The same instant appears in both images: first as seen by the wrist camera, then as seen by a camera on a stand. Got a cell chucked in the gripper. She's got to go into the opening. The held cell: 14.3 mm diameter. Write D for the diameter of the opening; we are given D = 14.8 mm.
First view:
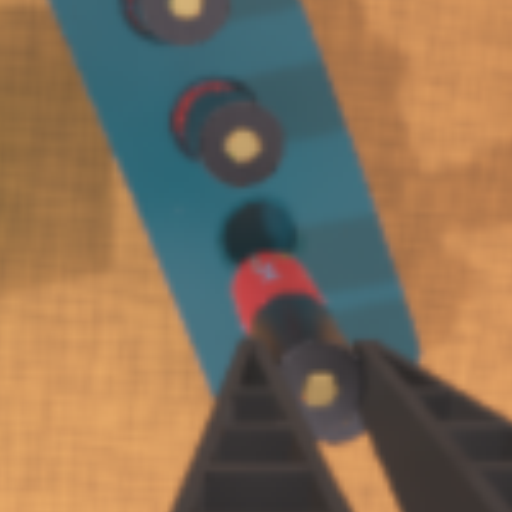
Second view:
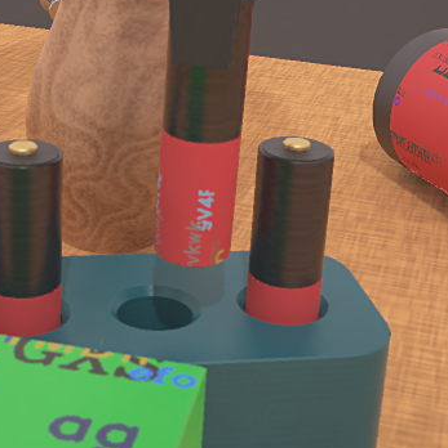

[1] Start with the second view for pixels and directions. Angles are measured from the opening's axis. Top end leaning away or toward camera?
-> toward

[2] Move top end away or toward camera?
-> away
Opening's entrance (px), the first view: (261, 239)
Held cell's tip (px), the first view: (270, 289)
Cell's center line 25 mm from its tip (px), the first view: (292, 332)
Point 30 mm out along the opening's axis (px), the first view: (291, 278)
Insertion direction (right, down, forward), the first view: [-0.03, -0.34, 0.94]
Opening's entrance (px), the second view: (155, 307)
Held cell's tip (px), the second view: (192, 250)
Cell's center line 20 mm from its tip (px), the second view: (200, 151)
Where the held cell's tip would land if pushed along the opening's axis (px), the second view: (188, 312)
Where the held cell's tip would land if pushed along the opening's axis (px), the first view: (259, 271)

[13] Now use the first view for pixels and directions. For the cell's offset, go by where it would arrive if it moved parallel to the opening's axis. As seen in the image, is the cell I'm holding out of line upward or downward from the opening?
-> downward
